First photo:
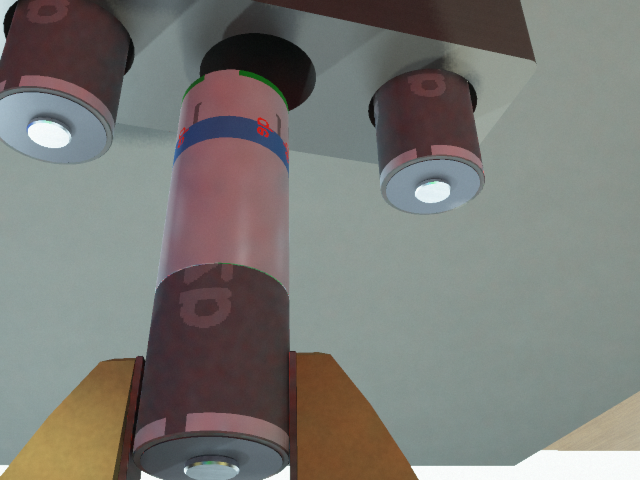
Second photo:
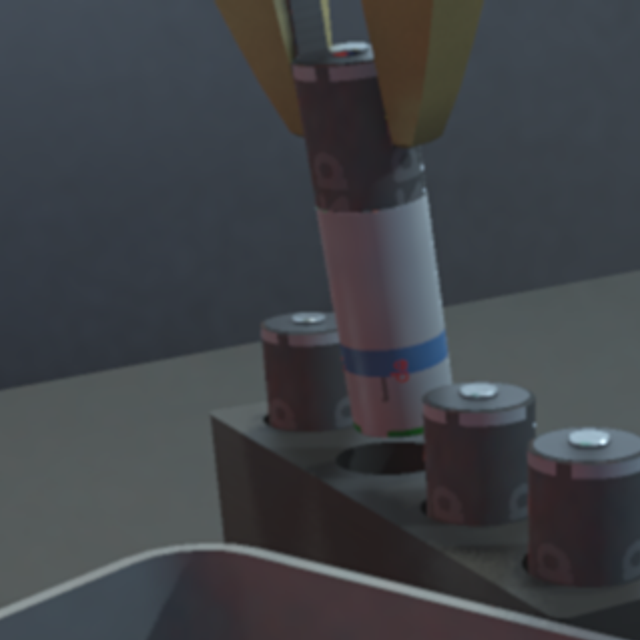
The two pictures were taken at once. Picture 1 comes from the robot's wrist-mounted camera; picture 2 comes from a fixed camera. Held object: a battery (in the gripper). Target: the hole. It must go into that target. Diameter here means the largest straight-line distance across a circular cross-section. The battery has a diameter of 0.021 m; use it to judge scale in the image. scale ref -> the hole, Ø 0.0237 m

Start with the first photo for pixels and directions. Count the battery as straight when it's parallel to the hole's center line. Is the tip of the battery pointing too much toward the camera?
No

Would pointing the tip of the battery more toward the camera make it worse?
No

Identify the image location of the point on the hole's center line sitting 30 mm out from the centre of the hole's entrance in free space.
(254, 199)

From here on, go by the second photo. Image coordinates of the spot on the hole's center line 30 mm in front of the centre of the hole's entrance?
(384, 312)

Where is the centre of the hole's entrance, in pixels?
(392, 457)

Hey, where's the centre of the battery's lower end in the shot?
(405, 420)

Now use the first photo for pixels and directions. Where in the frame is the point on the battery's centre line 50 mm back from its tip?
(220, 332)

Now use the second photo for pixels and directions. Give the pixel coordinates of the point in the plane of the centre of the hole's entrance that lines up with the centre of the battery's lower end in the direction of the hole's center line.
(407, 461)

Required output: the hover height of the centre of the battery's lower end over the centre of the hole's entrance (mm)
9 mm

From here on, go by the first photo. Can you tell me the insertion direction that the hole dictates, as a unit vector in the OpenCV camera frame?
[-0.03, -0.86, 0.51]

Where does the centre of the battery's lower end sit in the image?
(235, 111)

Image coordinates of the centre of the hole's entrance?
(258, 77)

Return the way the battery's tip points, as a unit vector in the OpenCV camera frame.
[-0.04, -0.79, 0.61]

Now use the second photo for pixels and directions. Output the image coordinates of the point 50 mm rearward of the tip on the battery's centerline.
(366, 167)

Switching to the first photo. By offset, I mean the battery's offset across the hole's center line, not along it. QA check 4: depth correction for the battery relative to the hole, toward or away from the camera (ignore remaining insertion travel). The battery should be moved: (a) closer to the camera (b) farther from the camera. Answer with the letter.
a

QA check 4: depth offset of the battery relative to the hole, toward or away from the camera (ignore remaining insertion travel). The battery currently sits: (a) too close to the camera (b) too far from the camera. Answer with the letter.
b

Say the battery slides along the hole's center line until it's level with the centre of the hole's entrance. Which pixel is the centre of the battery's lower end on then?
(237, 78)

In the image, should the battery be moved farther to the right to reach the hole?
Yes

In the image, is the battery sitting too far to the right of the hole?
No
